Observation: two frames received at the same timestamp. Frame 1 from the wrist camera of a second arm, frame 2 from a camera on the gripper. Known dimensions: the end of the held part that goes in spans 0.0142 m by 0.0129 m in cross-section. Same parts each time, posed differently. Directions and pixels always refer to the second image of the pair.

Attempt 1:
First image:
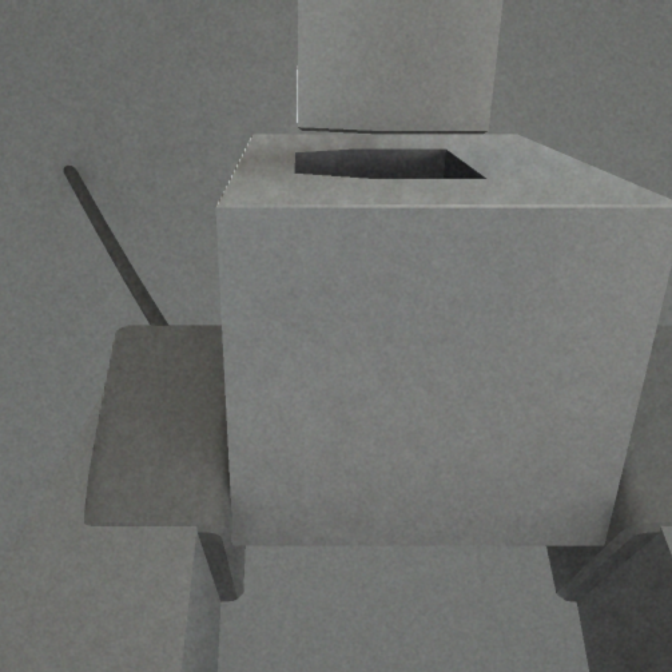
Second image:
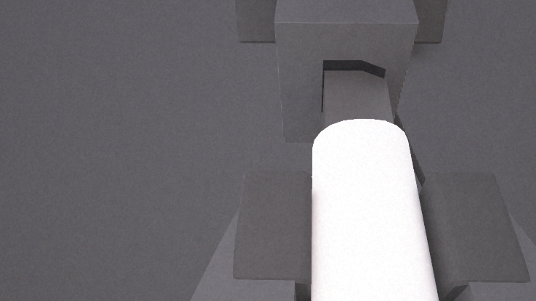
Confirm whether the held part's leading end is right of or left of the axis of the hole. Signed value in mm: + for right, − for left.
0.0
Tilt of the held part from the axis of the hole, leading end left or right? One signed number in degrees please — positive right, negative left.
0
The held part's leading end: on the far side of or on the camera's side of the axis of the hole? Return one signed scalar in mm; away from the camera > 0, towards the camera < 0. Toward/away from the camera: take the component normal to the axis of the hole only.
0.0

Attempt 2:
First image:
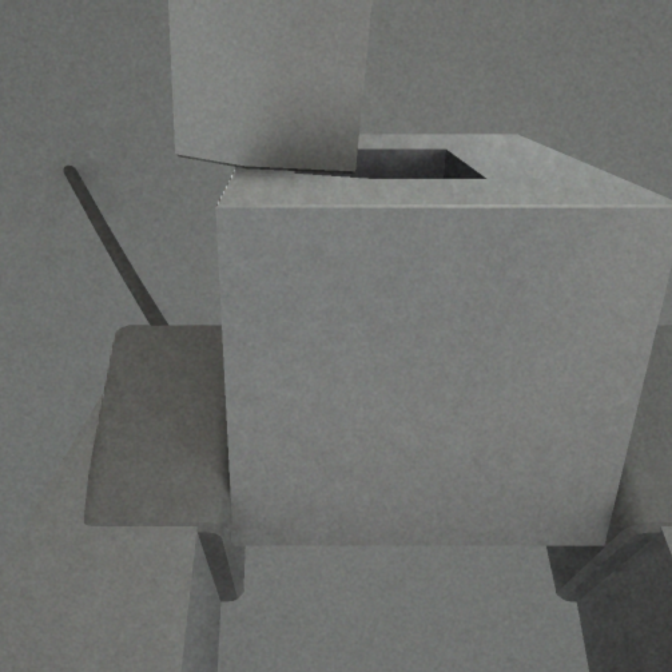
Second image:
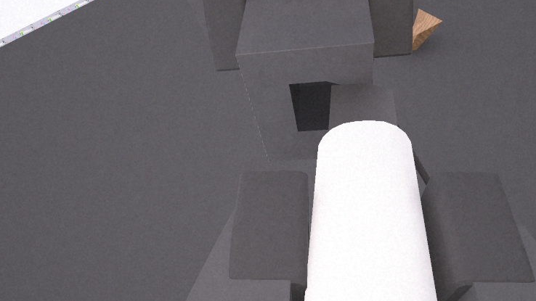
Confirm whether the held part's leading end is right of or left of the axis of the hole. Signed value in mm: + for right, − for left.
+9.0
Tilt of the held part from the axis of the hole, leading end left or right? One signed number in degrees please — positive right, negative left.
+3
